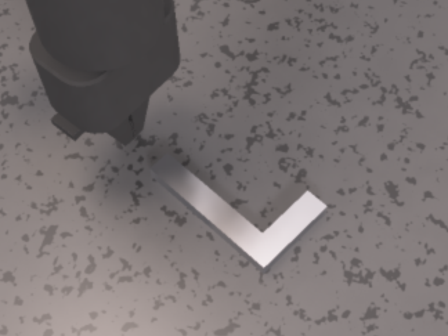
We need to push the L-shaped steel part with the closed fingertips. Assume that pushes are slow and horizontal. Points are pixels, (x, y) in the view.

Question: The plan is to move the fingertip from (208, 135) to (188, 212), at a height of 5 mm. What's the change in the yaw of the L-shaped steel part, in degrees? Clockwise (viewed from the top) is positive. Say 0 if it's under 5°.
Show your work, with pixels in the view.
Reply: In the view, it goes mostly down.
The center of mass is at (237, 215).
The push's line passes left of the center of mass.
Pushing down, left of the center of mass, turns it counterclockwise.
Answer: -28
